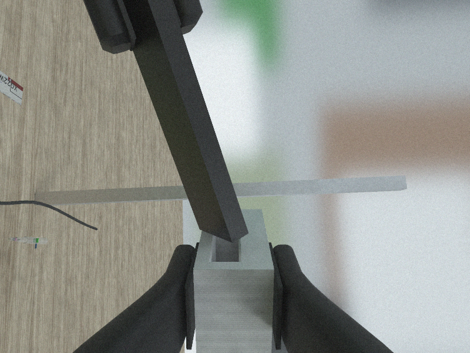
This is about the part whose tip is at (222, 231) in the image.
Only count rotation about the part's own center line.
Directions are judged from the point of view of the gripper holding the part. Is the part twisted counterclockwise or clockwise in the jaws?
counterclockwise
